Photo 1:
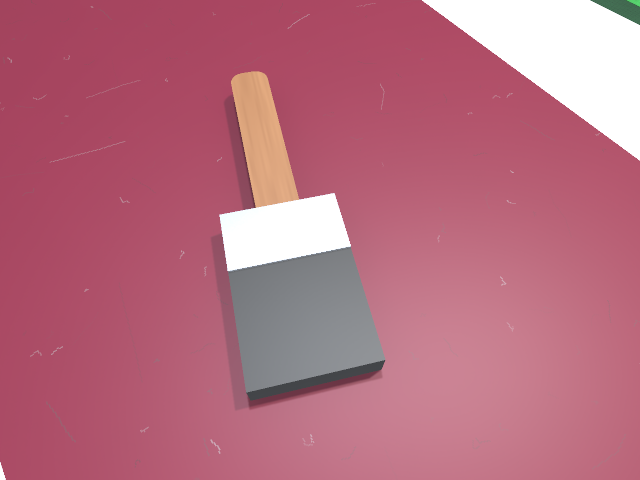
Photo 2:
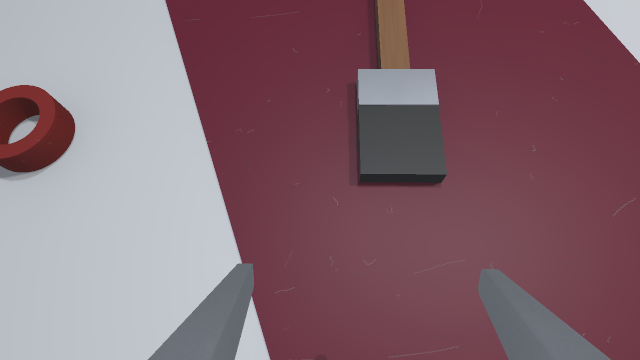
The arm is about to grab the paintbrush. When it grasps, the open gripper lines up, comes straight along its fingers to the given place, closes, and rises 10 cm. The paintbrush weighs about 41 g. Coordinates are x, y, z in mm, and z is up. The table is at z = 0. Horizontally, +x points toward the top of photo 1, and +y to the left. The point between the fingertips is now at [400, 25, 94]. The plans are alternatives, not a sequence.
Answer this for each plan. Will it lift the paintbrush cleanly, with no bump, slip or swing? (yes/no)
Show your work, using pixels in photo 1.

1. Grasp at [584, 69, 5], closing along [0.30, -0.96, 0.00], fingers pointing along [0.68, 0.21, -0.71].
Open fingertips: [122, 157] and [260, 127]
Their height above the table: 5 mm
Way in: a finger hits the paintbrush at [270, 132].
Answer: no

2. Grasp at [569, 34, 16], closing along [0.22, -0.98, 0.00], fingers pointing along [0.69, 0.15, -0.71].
Open fingertips: [188, 162] and [336, 137]
Their height above the table: 16 mm
Way in: clear.
Between the pads: nothing. They close 2 mm short of it.
Answer: no

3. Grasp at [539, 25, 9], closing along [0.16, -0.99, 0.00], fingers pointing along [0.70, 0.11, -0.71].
Open fingertips: [204, 227] and [359, 207]
Their height above the table: 9 mm
Way in: clear.
The fingers overlap it by 10 mm from their tips.
Width at the pads: 47 mm
Once gripped, the pads press on it about 5° from head-on.
Weight: about 41 g
Center of mass: [282, 228]
The pads can hold that.
Answer: yes
